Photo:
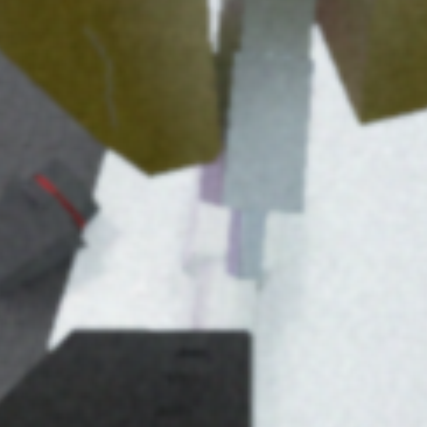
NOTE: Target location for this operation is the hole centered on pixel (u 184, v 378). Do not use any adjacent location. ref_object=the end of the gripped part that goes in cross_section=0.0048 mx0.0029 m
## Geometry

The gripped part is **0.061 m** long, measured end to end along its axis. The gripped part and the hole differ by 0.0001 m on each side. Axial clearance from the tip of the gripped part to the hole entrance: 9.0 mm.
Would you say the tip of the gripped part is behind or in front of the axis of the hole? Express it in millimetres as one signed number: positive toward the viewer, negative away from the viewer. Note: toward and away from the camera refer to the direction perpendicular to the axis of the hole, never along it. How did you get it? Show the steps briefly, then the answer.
Tip at (243, 277), hole at (184, 378)
Gap along the axis ≈ 9.0 mm
Pushed straight in, it lands at (243, 371)
Its miss has a component of 7.6 px away from the viewer
Scale that way ≈ 2.02 px/mm
Offset = 7.6 / 2.02 = 3.8 mm
Answer: -3.8
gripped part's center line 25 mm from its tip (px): (263, 25)
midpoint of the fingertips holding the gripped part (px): (269, 85)
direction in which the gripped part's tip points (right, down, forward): [-0.08, 0.99, -0.11]
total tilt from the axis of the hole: 4°
